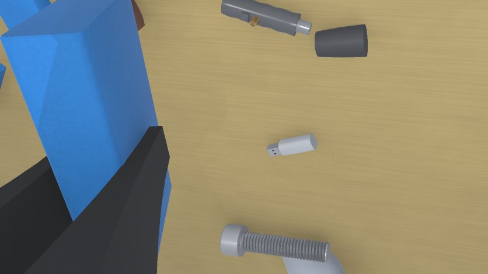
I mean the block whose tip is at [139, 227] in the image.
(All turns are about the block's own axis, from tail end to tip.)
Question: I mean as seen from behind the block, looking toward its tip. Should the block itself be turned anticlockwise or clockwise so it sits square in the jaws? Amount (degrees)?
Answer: Clockwise, 5°
